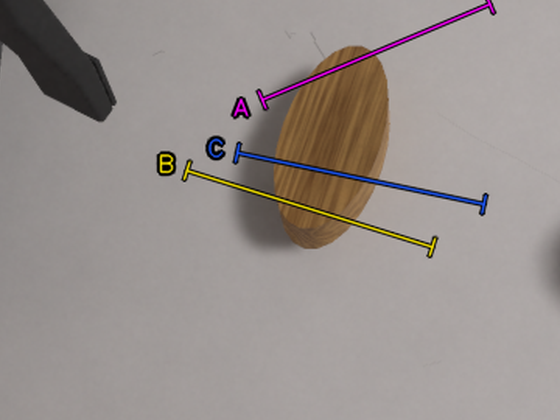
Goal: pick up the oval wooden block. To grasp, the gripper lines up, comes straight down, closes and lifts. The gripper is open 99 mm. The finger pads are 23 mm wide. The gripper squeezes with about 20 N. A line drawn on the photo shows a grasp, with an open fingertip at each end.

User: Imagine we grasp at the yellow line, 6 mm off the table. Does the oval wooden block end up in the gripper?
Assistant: Yes.
